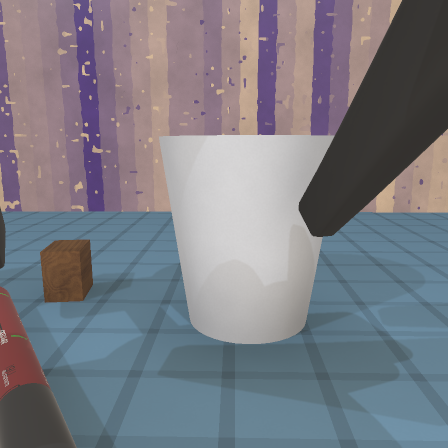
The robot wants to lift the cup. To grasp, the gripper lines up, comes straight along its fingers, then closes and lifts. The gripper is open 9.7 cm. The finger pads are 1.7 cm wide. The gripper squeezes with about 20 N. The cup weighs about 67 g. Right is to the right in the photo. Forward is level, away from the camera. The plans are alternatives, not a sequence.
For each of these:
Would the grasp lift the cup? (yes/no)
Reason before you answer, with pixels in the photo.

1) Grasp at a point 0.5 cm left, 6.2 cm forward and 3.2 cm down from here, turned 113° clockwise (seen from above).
Open fingertips: (165, 309) and (192, 244)
Their height above the table: 2.5 cm
Way in: clear.
The fingers overlap it by 1.4 cm from their tips.
They meet a corner or a slope.
That's too steep for friction to hold.
Answer: no

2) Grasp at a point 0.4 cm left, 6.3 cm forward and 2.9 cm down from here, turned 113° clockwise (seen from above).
Open fingertips: (167, 301) and (194, 239)
Their height above the table: 2.7 cm
Way in: clear.
The fingers overlap it by 1.5 cm from their tips.
They only catch its edge, so the first finger pushes it aside.
Answer: no
